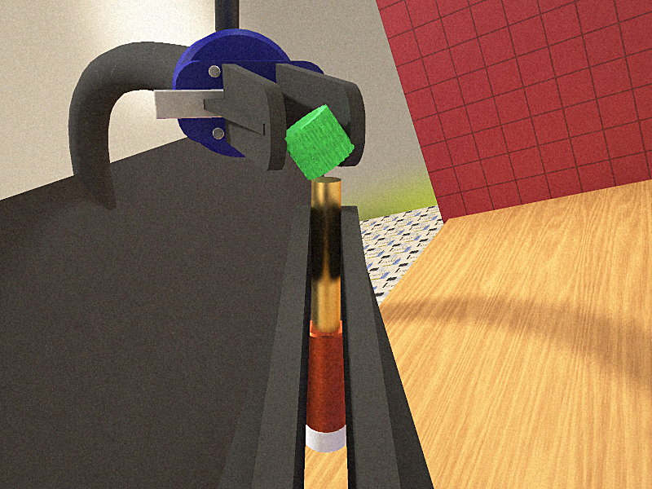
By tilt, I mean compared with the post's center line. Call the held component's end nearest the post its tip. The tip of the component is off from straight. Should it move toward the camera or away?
toward
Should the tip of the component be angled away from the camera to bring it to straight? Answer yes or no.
no
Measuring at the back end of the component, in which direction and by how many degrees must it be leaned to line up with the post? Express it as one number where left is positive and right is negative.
-34.5°
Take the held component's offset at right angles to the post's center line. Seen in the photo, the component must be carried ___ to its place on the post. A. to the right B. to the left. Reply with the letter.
B
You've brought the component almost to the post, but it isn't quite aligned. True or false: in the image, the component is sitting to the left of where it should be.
False
